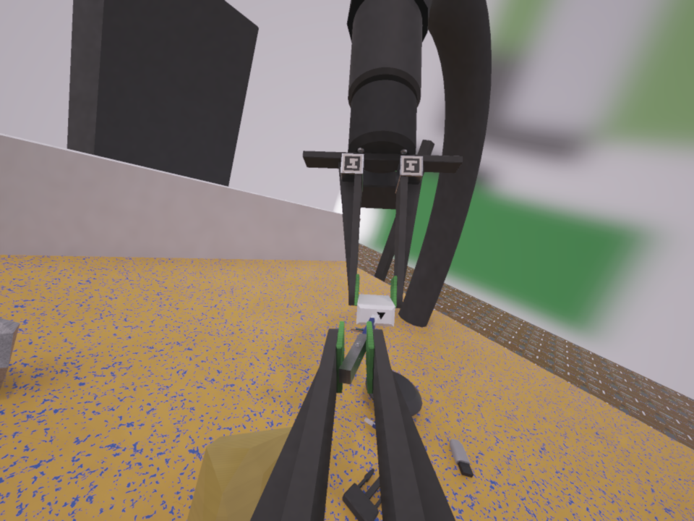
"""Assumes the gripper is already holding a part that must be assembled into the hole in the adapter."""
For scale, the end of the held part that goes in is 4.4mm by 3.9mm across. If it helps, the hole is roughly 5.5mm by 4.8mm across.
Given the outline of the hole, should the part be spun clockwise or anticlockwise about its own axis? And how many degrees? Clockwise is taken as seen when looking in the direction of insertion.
Unclear from this view: somewhere between 6 degrees clockwise and 29 degrees anticlockwise. I'd look again from closer, or from another side.

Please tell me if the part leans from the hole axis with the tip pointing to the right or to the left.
Right

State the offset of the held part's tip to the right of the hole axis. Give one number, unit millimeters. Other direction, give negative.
-3.7

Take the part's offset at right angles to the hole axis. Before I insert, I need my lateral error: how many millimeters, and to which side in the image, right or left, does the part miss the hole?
3.7 mm, left

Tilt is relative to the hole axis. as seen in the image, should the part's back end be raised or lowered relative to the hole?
it should be raised.

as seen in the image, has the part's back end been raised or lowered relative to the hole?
it's been lowered.

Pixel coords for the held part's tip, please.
[375, 316]

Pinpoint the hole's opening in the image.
[381, 314]

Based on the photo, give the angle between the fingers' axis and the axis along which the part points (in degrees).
16 degrees

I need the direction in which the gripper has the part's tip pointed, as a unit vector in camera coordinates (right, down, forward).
[0.27, -0.20, 0.94]

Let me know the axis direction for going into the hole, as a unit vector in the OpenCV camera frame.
[0.04, -0.03, 1.00]

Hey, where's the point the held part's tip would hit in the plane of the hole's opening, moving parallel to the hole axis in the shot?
[375, 313]

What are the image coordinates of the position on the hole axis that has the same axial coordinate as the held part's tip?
[381, 317]
